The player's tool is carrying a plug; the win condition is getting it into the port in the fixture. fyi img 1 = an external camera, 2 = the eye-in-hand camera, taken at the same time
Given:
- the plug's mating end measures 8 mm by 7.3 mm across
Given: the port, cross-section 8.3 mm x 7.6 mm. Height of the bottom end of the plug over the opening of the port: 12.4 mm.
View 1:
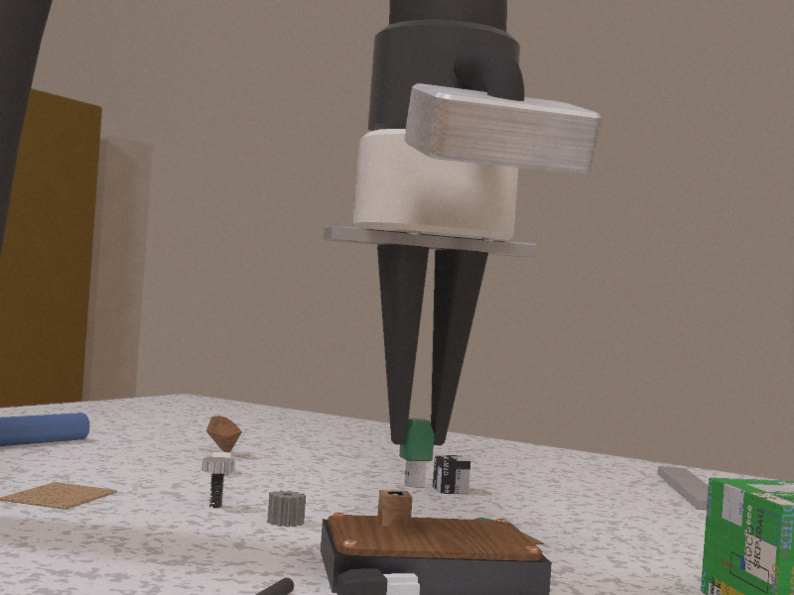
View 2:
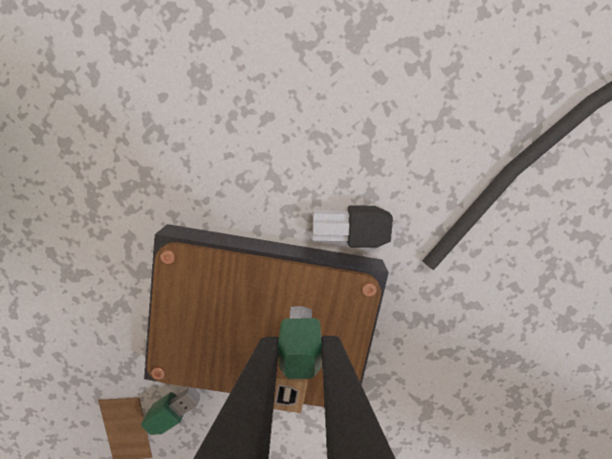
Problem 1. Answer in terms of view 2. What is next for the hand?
Twist the plug 11° clockwise, as seen from its tail end. Move the plug 4 mm to the left and 43 mm further from the camera. Then guide it straight in.
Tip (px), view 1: x=413, y=485
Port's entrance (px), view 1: x=395, y=493
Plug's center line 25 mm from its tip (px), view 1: x=417, y=430
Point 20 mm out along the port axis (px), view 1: x=398, y=452
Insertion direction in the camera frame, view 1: [-0.07, 1.00, 0.00]
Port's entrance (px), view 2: x=287, y=395
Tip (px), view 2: x=301, y=316
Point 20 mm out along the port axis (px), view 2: x=284, y=431
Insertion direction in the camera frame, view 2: [0.01, -0.28, 0.96]
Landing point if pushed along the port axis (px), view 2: x=302, y=301
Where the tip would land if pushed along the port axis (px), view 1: x=411, y=513
